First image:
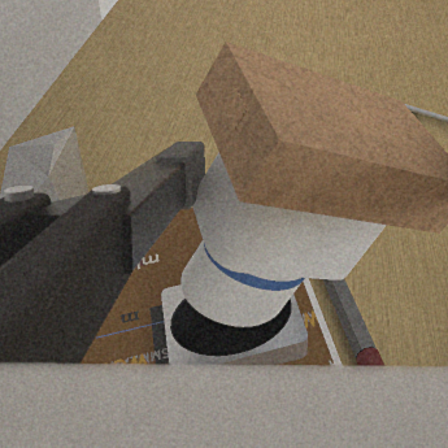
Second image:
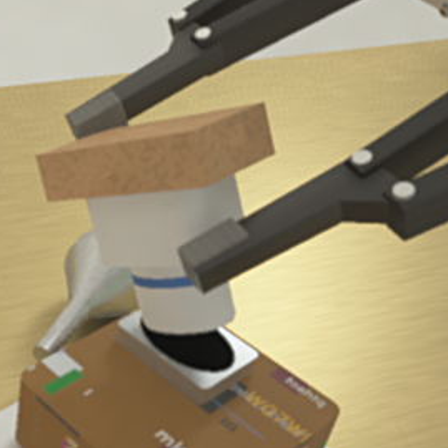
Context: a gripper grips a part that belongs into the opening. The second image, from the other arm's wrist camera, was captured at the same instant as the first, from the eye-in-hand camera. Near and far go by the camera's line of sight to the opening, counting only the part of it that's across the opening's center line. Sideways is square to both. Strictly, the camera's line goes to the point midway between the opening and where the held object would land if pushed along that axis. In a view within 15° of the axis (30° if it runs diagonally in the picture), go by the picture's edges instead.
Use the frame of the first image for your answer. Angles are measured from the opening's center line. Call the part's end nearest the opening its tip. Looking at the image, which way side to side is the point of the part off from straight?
Left
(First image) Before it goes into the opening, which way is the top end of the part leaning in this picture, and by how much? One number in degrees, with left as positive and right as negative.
-30.5°
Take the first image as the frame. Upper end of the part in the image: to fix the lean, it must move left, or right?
left
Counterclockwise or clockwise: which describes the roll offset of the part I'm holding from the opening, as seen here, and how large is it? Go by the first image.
Counterclockwise, 6.1°.
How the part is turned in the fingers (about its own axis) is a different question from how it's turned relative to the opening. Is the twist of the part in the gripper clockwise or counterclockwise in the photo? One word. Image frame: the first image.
counterclockwise
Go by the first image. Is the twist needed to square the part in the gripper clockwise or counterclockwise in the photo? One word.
clockwise
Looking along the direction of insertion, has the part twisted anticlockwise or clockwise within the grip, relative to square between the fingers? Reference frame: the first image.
anticlockwise
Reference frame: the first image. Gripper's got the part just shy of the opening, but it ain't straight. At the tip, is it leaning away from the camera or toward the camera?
Toward
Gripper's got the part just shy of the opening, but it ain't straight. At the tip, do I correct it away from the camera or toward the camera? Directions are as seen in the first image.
Away
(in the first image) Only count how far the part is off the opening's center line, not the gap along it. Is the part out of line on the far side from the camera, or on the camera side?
On the far side from the camera, 0.7 mm.
